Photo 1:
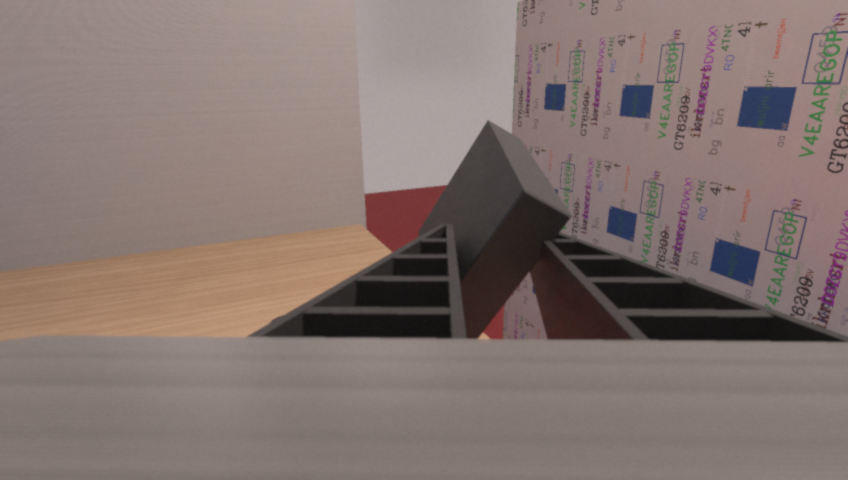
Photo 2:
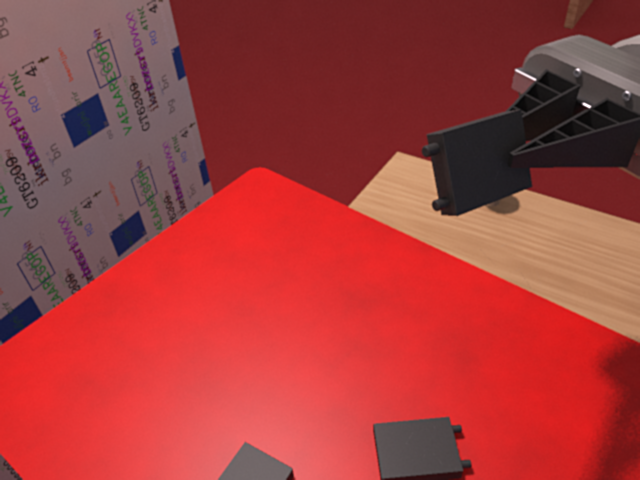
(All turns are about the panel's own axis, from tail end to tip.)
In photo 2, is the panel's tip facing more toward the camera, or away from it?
toward

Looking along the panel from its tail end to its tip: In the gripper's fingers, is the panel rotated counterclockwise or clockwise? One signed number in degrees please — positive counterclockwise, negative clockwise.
-30

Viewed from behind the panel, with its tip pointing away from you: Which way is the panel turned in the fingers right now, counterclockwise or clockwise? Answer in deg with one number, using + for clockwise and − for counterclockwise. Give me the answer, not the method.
30
